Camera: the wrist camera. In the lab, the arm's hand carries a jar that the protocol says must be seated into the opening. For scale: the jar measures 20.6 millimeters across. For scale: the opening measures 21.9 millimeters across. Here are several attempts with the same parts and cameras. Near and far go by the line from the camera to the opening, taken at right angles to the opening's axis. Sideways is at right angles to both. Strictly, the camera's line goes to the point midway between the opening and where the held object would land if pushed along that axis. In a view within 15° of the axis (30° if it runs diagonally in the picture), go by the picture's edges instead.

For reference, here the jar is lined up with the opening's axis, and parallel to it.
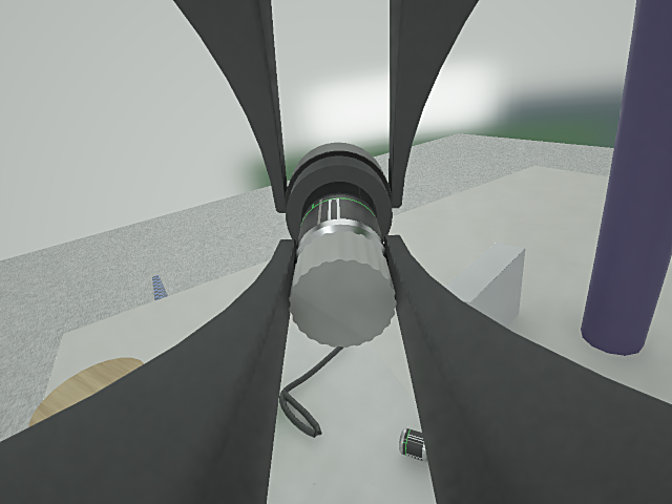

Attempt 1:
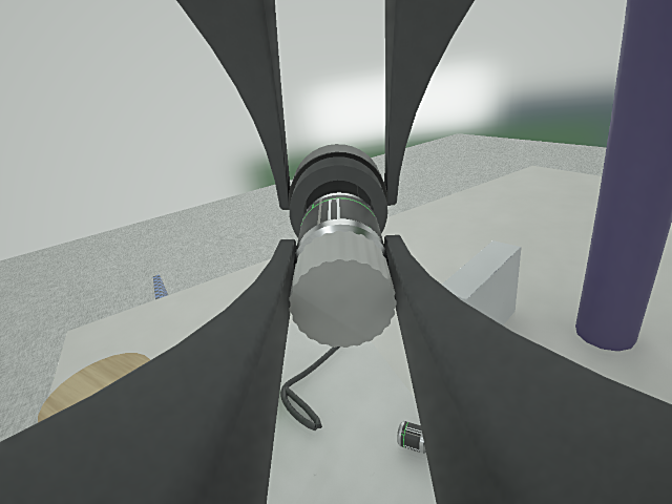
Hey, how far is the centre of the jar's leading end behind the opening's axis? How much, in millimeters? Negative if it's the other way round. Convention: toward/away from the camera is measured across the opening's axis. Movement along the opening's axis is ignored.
-2.1
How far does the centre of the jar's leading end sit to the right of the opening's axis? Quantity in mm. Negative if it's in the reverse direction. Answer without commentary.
0.1
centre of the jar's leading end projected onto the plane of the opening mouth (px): [338, 208]
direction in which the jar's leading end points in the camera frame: [-0.01, -0.46, 0.89]
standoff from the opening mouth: 14.7 mm

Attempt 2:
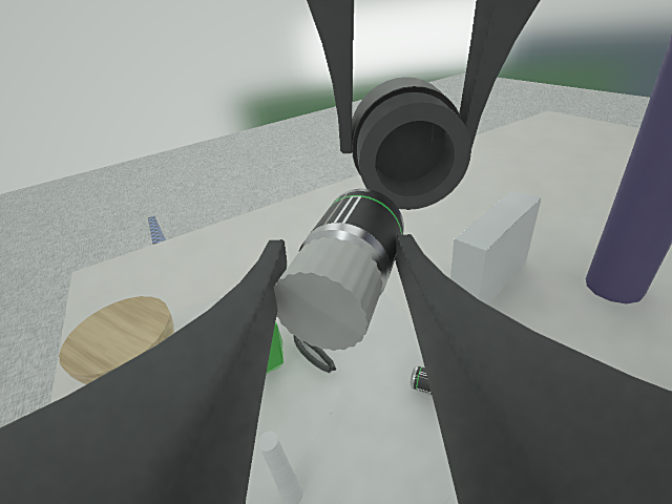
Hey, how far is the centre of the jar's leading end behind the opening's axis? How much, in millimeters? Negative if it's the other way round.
6.5
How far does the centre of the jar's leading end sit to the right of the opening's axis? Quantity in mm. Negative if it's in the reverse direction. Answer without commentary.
-16.8
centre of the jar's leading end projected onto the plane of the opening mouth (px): [364, 199]
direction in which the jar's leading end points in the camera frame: [0.32, -0.54, 0.77]
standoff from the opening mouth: 12.3 mm

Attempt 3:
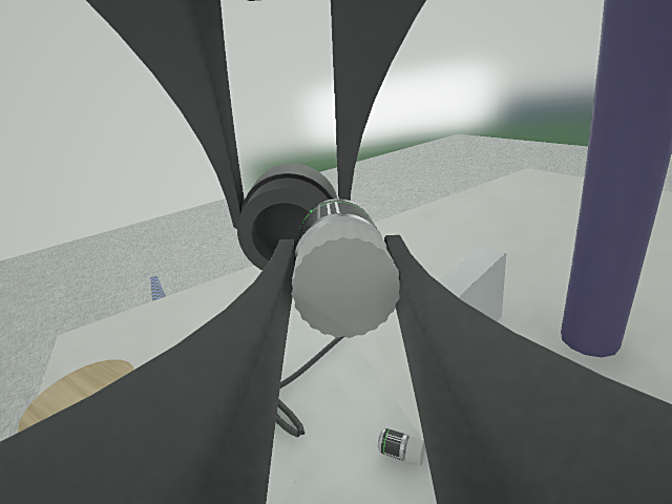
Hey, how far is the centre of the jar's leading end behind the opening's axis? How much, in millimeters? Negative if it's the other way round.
-8.5
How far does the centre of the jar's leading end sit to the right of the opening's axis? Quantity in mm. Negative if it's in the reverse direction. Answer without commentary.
14.6
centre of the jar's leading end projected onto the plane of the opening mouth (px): [336, 217]
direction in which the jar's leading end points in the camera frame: [-0.04, -0.31, 0.95]
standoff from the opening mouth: 12.8 mm

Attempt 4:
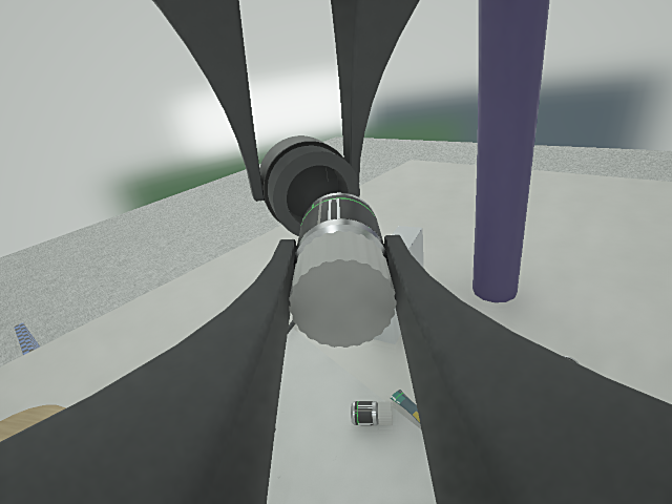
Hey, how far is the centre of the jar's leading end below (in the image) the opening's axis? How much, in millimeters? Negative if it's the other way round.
-0.2
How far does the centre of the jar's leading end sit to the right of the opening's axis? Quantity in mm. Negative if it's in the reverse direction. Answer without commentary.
-2.0
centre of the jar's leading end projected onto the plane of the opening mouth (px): [312, 197]
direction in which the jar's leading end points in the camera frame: [-0.01, -0.46, 0.89]
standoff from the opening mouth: 27.8 mm
